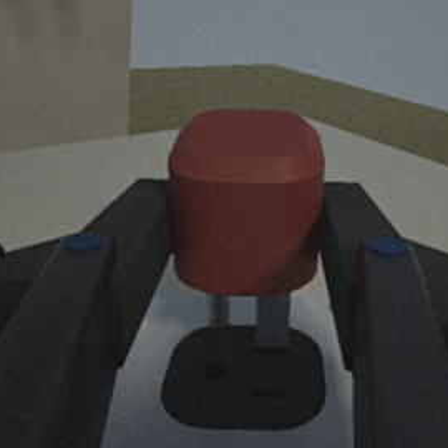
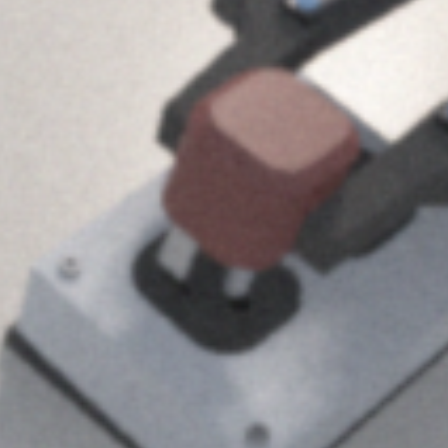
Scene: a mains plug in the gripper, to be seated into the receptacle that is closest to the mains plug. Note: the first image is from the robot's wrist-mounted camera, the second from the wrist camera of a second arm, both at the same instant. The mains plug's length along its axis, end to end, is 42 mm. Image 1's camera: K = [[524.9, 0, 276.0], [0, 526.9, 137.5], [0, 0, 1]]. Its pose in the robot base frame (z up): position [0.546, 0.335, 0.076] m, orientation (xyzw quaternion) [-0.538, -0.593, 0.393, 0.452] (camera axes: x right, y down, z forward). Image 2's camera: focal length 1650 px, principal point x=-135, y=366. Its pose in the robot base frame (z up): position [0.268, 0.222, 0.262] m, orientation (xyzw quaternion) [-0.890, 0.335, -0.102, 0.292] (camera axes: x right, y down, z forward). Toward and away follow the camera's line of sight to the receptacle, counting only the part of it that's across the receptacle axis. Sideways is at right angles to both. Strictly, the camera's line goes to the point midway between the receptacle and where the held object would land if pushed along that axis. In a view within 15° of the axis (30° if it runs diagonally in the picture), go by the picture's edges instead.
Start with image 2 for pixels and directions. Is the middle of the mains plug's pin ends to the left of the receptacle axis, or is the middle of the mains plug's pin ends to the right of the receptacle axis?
left

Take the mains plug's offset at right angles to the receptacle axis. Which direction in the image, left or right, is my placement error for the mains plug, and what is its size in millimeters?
Left, 1.8 mm

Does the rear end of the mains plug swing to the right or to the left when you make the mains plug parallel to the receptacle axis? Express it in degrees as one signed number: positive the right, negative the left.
-2.3

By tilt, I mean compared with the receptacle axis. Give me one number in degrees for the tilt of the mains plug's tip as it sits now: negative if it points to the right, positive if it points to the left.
+2.3°

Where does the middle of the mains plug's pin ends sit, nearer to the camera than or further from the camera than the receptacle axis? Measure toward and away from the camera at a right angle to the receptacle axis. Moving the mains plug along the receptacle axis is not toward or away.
nearer

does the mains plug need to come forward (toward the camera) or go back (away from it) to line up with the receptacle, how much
back, 3.8 mm

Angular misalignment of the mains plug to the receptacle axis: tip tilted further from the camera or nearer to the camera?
nearer

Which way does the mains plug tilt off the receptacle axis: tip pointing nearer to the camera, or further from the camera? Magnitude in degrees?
5.7° nearer

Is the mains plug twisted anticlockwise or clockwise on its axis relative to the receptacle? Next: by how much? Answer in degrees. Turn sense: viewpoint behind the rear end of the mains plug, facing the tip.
1.3° anticlockwise
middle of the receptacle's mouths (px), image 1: x=245, y=370
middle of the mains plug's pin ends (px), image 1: x=247, y=322
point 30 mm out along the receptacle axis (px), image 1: x=246, y=235
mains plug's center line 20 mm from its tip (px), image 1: x=247, y=239
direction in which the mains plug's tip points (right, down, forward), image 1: [-0.03, 0.92, 0.38]
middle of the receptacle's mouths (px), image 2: x=216, y=282
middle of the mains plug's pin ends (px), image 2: x=211, y=269
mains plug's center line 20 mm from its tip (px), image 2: x=242, y=202
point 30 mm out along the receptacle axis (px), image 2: x=253, y=190
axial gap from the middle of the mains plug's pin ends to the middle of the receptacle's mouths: 8.2 mm
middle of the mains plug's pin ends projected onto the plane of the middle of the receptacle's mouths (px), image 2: x=202, y=293
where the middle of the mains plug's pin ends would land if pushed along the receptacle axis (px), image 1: x=246, y=356
